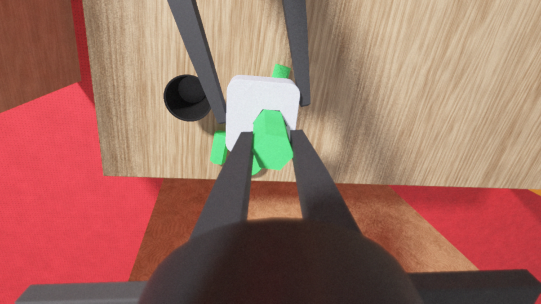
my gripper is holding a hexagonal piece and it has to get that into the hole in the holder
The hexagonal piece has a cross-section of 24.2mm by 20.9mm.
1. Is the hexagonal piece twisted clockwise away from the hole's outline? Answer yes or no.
Yes

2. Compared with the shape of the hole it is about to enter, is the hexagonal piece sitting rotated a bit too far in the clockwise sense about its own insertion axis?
Yes
